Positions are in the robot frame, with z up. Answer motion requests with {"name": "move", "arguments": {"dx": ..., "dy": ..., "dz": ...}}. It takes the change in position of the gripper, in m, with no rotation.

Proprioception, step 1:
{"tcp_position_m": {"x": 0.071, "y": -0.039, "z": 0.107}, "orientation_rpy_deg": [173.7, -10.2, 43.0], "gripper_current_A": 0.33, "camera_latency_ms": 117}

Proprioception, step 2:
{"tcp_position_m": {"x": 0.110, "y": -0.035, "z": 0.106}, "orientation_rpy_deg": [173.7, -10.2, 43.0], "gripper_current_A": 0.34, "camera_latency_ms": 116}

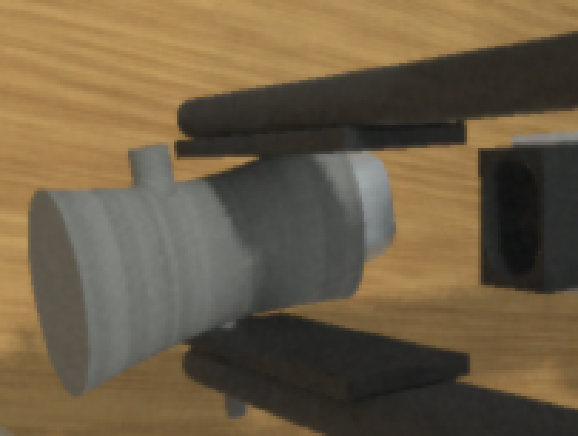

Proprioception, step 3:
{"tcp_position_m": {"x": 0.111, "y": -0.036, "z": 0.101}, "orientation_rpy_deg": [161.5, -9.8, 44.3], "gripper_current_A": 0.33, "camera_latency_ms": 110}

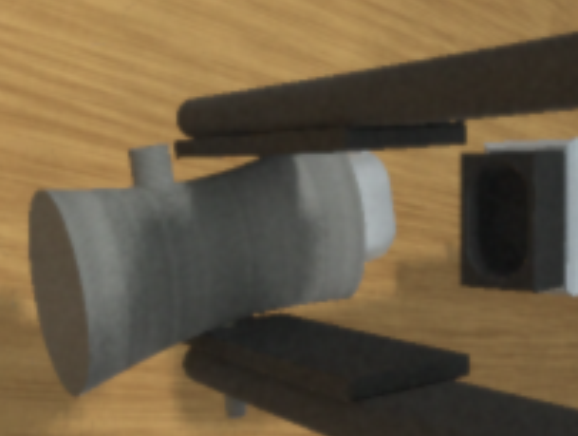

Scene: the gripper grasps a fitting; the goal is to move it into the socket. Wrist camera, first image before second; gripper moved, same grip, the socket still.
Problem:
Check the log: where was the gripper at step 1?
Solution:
{"x": 0.071, "y": -0.039, "z": 0.107}

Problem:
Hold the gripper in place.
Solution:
{"name": "move", "arguments": {"dx": 0.000, "dy": 0.000, "dz": 0.000}}
